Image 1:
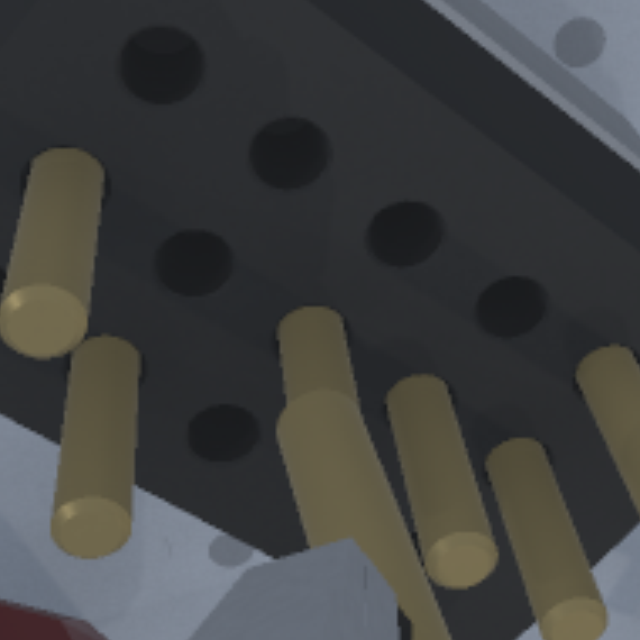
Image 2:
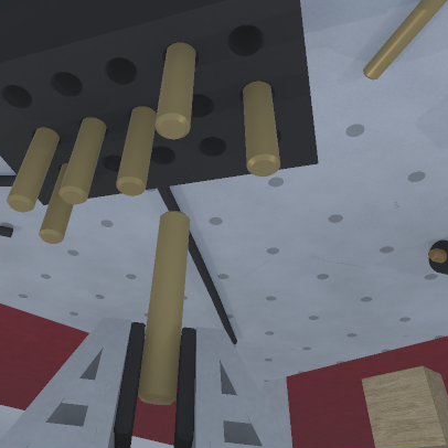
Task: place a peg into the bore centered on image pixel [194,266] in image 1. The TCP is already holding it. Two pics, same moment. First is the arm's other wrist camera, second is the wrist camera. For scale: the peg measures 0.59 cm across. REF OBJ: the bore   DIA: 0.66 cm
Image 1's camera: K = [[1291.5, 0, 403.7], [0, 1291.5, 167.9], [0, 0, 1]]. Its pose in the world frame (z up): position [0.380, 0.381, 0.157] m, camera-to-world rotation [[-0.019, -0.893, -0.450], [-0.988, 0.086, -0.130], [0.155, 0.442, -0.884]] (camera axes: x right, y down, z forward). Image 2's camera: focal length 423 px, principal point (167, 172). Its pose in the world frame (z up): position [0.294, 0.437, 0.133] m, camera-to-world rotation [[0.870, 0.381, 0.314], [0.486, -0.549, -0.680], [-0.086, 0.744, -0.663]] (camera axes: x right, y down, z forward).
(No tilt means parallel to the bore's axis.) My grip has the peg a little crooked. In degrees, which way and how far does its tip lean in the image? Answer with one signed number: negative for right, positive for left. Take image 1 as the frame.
6°

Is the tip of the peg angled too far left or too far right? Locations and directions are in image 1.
Too far left

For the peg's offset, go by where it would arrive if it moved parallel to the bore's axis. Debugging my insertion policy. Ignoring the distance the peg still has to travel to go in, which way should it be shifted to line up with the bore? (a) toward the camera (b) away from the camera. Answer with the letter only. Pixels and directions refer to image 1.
b

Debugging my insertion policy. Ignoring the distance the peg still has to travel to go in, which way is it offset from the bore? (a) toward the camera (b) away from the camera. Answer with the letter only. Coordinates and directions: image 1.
a

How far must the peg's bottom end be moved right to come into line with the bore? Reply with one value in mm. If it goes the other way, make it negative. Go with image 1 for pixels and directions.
-8.2

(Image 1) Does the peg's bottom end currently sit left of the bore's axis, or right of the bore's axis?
Right

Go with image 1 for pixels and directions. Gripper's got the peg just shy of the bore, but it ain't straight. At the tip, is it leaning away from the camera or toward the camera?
Away

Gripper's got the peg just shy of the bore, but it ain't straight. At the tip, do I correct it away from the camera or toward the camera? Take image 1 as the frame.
Toward
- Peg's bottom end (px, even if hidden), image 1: (316, 420)
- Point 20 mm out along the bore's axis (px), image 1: (197, 407)
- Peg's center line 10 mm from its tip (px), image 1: (348, 510)
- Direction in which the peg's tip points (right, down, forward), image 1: [-0.26, -0.39, 0.88]
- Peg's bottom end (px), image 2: (175, 216)
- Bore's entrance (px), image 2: (198, 107)
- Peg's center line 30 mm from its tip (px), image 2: (158, 384)
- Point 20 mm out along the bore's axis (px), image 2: (194, 175)
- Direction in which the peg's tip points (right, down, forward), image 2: [0.10, -0.81, 0.57]
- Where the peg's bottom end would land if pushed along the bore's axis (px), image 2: (183, 132)
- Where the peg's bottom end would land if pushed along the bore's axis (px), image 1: (290, 246)

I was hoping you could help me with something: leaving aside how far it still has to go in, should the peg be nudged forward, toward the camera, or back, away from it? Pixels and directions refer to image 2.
forward
